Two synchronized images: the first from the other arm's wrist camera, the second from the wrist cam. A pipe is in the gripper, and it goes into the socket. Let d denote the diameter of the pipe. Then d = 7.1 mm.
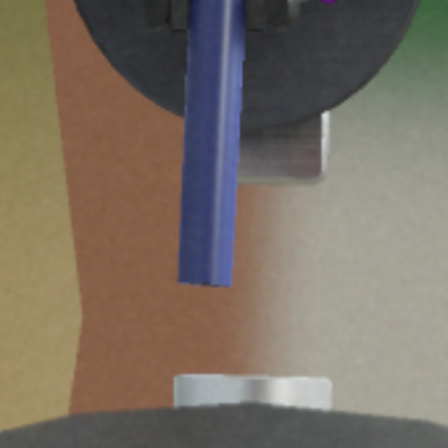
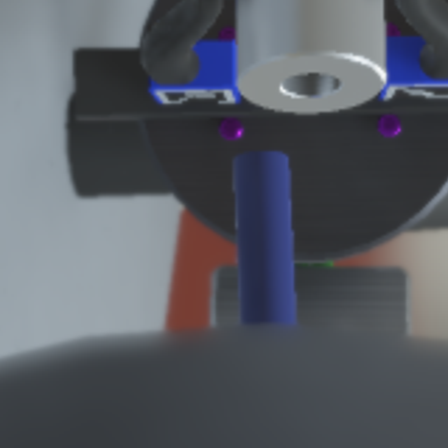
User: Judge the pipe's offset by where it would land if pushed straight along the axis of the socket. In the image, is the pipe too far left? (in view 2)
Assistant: Yes
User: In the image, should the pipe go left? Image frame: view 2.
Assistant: No
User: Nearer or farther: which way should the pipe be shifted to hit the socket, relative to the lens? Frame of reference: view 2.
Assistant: Farther
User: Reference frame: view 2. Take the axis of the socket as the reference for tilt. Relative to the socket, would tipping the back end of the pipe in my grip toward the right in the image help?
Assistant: No
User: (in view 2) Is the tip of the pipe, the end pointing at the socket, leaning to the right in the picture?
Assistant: No
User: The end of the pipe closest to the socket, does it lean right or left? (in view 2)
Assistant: It leans left.
